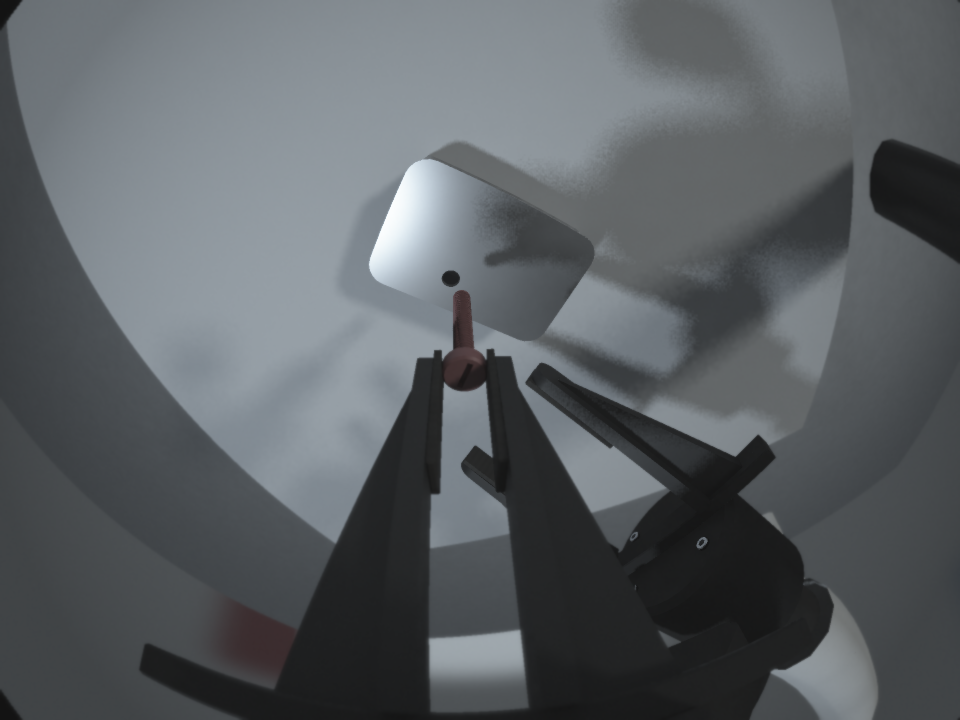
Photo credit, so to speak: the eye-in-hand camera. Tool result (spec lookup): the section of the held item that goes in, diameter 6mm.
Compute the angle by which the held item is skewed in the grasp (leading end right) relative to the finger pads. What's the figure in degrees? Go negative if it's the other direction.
-1
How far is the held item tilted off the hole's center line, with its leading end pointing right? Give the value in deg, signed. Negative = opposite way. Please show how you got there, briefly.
Leading end at (461, 297)
30 mm back along its center line: (463, 346)
If it were straight, that would be at (460, 346)
The difference has a component of 2.7 px right
At about 3.65 px/mm, that's 2.7 / 3.65 = 0.7 mm
Its tail end leans asin(0.7 / 30) = 1° that way, so its leading end points left
Answer: -1
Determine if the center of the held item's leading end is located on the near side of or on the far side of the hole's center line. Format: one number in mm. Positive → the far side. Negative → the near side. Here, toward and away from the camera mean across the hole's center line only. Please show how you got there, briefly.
Leading end at (461, 297), hole at (450, 278)
Gap along the axis ≈ 26.3 mm
Pushed straight in, it lands at (462, 268)
Its miss has a component of 10.8 px to the near side
Scale that way ≈ 2.24 px/mm
Offset = 10.8 / 2.24 = 4.8 mm
Answer: -4.8
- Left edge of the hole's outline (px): (441, 278)
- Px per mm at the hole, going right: 2.4
